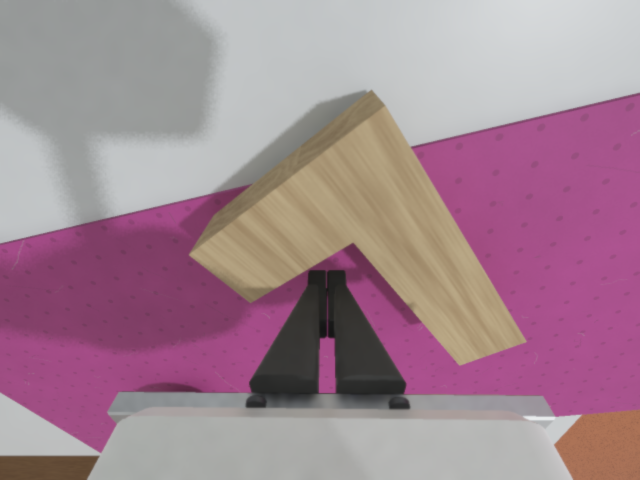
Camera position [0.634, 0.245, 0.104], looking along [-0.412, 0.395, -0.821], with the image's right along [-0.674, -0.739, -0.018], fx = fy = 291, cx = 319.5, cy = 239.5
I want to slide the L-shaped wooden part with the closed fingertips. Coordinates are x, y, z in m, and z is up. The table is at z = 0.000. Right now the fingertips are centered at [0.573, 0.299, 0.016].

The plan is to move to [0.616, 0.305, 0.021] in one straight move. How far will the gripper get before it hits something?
About 0.006 m

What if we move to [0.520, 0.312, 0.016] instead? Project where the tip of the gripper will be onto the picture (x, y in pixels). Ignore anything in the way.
[378, 351]
